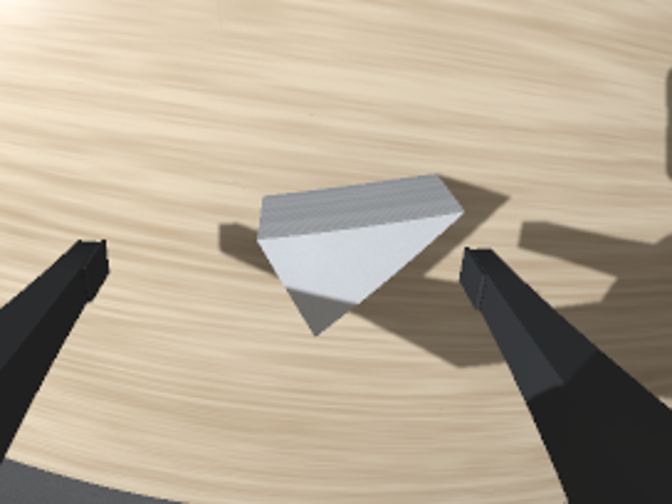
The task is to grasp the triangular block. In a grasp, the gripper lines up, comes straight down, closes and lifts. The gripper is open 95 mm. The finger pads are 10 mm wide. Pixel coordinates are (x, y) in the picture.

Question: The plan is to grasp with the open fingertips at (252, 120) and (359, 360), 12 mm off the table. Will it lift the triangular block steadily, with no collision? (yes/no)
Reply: yes
